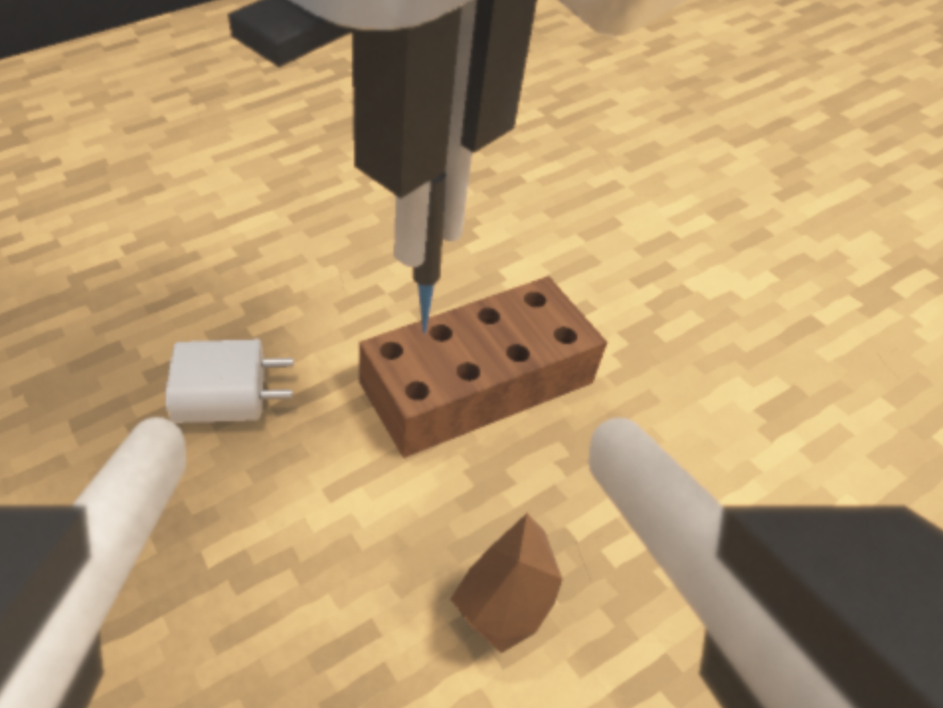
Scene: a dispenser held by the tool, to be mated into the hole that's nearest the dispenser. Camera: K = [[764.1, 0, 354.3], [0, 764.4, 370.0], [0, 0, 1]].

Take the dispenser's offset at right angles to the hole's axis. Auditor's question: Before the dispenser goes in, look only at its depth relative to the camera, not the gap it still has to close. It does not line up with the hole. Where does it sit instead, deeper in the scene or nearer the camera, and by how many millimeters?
Nearer the camera, 2.7 mm
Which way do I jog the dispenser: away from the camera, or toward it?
away
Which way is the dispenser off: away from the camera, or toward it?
toward
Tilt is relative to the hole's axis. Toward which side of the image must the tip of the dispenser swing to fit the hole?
Left
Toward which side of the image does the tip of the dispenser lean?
Right
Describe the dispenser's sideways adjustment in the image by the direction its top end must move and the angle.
Right, 1.7°
